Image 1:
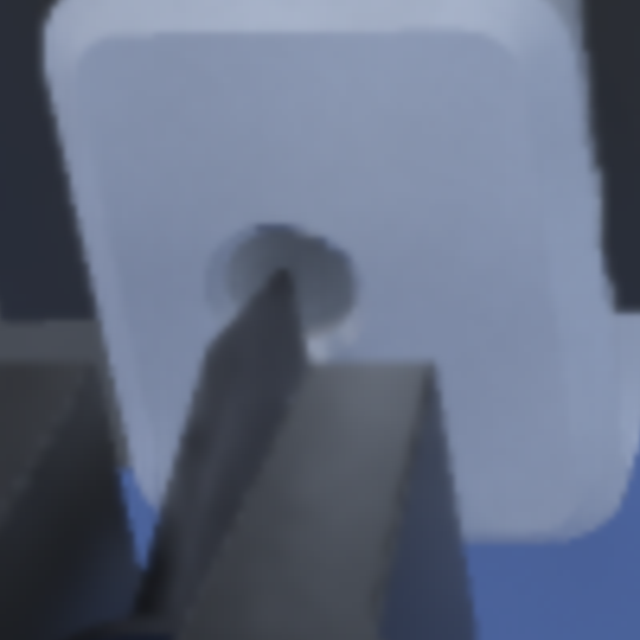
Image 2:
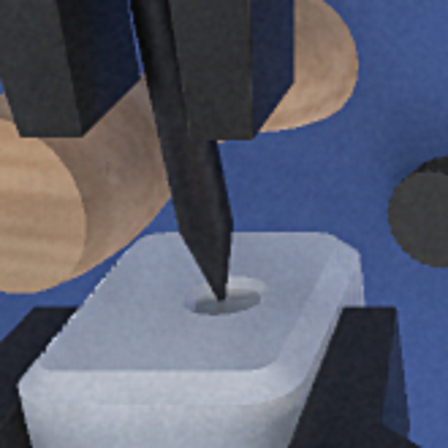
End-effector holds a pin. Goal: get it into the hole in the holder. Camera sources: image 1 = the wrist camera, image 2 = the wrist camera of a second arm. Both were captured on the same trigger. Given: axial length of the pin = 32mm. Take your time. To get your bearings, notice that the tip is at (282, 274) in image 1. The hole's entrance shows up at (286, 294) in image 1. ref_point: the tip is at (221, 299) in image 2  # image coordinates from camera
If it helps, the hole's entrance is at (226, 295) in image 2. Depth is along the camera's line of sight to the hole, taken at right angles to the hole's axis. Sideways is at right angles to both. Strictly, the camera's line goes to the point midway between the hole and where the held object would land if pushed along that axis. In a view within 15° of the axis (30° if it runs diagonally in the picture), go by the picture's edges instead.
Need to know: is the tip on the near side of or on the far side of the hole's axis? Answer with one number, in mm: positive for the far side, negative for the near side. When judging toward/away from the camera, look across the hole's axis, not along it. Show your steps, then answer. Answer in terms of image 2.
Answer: Image 2: tip at (221, 299), hole at (226, 295)
Image 1: tip at (282, 274), hole at (286, 294)
Let g be the gap along the axis, d the offset away from image 2's camera, and s the offset to the right in image 2
s ≈ -0.5 mm
In image 2 it looks -0.3 mm out along the axis: 0.9 g + 0.44 d = -0.3
In image 1 it looks -0.6 mm across the axis (right is positive): 0.76 d - 0.65 s = -0.6
Solving: g = 0.3 mm, d = -1.2 mm
Answer: -1.2
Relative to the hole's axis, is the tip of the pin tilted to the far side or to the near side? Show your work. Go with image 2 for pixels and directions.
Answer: If it were straight, the pin would be seen about 64° from end-on
It's seen about 70° from end-on
Its tail end leans 70 - 64 = 6° to the far side, so its tip points to the near side
Answer: near side
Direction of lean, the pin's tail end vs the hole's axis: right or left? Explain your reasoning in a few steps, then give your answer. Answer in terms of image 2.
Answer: Tip at (221, 299)
20 mm back along its center line: (178, 95)
If it were straight, that would be at (189, 100)
The difference has a component of 9.7 px left
At about 11.89 px/mm, that's 9.7 / 11.89 = 0.8 mm
Its tail end leans asin(0.8 / 20) = 2° that way, so its tip points right
Answer: left
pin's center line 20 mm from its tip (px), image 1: (211, 545)
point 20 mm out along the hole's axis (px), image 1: (173, 535)
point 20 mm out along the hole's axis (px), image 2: (194, 97)
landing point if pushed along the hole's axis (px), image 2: (222, 301)
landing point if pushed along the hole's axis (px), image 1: (283, 272)
